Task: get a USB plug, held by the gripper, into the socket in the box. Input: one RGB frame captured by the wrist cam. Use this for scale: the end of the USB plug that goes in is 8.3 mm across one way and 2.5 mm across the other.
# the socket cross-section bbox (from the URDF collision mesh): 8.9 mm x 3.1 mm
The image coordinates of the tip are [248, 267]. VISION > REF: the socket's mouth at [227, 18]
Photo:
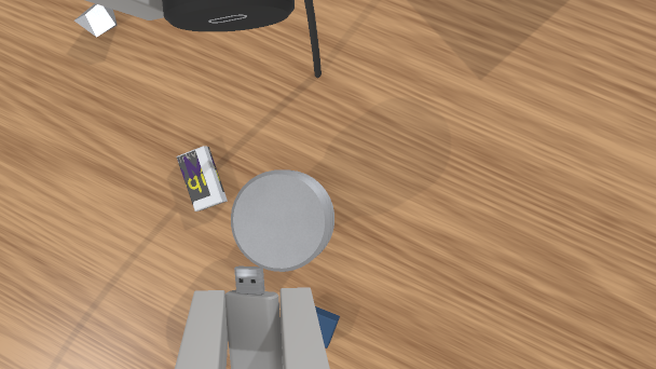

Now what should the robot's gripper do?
Roll the USB plug 2 degrees clockwise, as seen from its rear end. Then guide it straight in.
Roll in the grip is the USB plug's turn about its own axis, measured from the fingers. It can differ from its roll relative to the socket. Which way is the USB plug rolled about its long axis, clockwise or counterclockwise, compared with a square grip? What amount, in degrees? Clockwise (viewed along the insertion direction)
Counterclockwise, 29 degrees
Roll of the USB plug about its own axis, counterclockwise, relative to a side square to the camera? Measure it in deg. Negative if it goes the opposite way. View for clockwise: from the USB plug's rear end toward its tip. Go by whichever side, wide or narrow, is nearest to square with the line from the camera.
+32
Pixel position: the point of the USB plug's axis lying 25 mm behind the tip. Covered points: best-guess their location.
[256, 358]
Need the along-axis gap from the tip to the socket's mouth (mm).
60.5 mm
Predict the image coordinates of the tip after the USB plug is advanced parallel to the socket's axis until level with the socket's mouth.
[227, 18]
